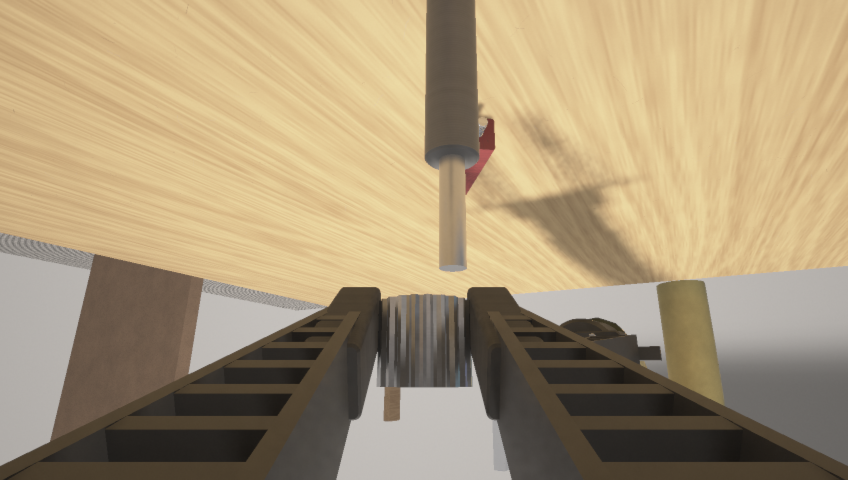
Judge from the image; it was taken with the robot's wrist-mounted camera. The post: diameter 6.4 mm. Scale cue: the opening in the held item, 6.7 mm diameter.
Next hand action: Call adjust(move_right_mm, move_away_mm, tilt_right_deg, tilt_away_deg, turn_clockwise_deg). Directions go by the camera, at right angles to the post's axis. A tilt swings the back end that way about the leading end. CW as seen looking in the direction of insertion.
adjust(6.6, -7.1, -1, 0, 0)
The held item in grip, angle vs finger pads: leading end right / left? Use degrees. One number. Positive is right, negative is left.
0
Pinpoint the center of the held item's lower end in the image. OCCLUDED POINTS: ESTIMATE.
x=424, y=302
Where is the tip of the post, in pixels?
x=452, y=268
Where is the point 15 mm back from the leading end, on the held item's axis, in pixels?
x=424, y=366
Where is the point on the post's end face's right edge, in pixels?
x=466, y=268
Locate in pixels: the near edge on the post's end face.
x=453, y=265
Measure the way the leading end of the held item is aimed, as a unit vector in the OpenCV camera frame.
[0.00, -0.95, 0.30]
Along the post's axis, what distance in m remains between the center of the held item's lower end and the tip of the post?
0.007 m
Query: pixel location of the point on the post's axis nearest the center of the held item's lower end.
x=453, y=296
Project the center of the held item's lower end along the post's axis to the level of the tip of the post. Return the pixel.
x=424, y=275
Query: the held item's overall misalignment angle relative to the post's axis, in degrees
1 deg
